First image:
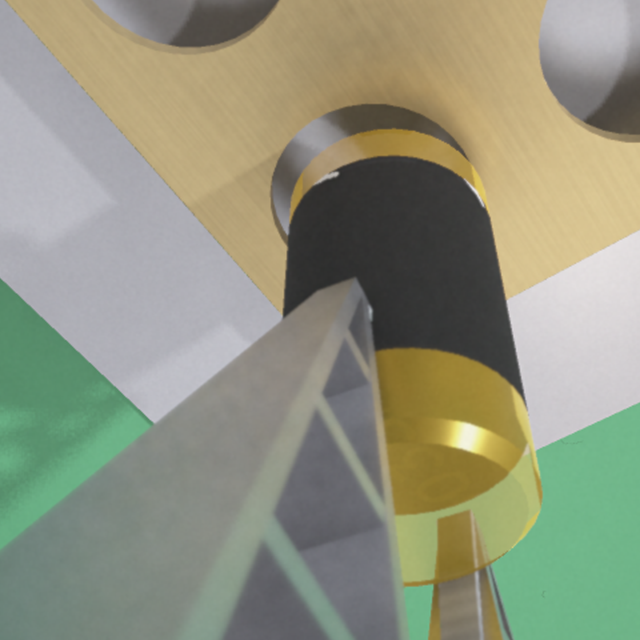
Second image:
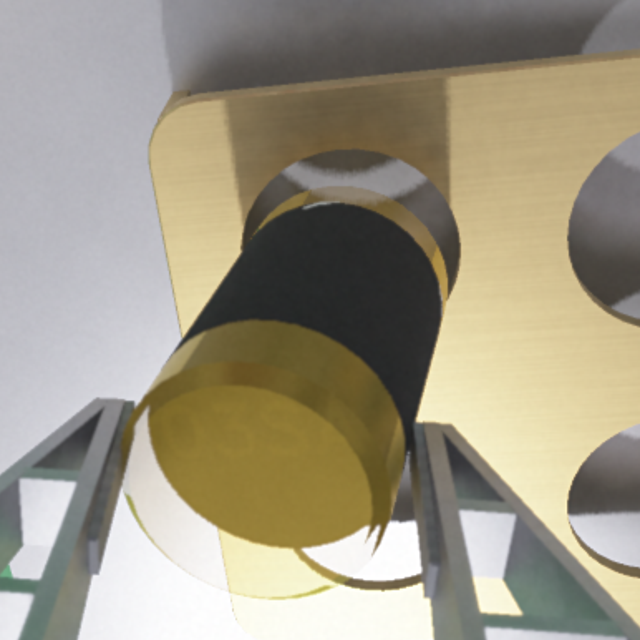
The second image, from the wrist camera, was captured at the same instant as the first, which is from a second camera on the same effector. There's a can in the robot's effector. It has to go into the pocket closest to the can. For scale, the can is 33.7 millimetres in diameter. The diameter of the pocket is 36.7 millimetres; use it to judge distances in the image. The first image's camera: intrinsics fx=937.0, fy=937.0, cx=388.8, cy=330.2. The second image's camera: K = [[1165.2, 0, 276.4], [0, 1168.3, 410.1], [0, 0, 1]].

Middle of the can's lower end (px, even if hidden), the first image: [388, 208]
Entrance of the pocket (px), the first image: [373, 202]
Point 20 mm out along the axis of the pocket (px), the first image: [371, 260]
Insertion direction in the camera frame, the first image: [0.01, -0.57, 0.82]
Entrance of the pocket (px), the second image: [349, 255]
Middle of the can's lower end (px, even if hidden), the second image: [346, 280]
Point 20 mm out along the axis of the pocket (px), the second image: [345, 309]
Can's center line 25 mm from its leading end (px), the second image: [316, 347]
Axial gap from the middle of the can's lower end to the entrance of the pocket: 3.8 mm
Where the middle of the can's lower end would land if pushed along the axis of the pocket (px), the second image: [347, 270]
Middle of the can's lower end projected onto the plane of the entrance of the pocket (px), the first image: [388, 198]
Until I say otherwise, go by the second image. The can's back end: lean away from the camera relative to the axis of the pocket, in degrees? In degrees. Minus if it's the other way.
-1
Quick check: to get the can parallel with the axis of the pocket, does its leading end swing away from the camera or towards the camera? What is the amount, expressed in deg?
1° towards
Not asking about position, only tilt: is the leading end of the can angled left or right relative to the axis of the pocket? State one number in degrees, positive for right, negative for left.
8
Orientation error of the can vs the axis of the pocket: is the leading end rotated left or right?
Right
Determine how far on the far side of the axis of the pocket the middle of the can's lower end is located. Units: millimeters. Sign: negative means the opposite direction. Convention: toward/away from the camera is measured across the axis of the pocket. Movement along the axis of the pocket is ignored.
2.7
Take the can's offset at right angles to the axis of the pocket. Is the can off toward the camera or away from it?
away
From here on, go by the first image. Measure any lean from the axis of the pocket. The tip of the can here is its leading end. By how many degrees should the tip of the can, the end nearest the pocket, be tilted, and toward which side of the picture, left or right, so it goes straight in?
3° to the right
